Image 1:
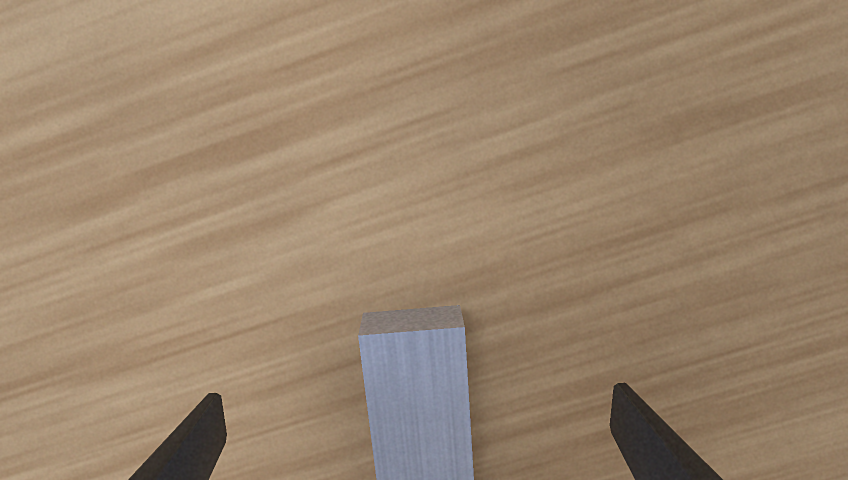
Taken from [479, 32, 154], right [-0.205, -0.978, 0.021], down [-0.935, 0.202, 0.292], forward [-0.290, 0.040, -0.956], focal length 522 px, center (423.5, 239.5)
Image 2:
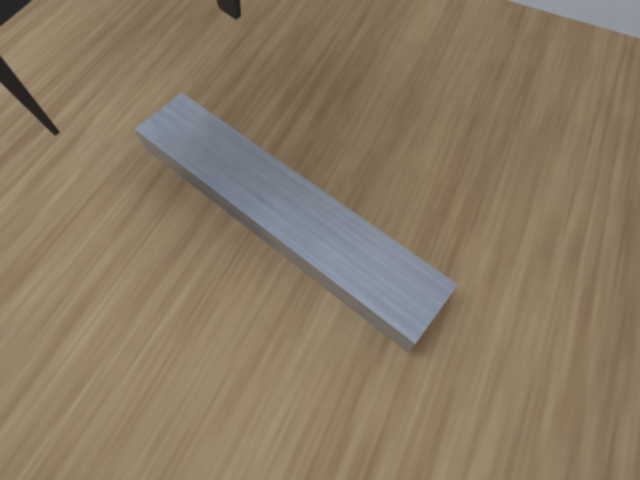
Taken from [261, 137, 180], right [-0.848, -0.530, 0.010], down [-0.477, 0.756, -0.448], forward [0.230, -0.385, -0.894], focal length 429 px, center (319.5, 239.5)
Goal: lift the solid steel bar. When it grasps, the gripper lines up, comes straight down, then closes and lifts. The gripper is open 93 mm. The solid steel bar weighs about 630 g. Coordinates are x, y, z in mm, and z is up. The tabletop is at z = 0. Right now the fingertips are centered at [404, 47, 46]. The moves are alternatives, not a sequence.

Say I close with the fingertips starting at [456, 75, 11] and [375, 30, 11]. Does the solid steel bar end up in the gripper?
No.

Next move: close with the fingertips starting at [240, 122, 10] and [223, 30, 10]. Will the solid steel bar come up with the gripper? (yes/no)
no

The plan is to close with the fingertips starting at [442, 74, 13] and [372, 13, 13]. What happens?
It slips out as the fingers close.

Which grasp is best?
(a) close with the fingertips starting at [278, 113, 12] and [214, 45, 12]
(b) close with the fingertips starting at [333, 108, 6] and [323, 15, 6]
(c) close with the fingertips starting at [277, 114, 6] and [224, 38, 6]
(b)

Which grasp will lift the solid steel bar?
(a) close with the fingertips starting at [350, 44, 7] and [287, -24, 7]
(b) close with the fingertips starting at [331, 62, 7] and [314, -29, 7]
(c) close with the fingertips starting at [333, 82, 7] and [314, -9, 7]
(c)

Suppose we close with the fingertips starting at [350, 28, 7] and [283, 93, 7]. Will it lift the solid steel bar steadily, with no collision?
No

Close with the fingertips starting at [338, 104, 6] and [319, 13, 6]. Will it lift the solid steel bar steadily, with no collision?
Yes

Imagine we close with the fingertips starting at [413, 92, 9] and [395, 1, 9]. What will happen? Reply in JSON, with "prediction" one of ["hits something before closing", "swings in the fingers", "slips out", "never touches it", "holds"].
{"prediction": "swings in the fingers"}

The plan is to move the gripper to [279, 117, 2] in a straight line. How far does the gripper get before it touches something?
About 104 mm
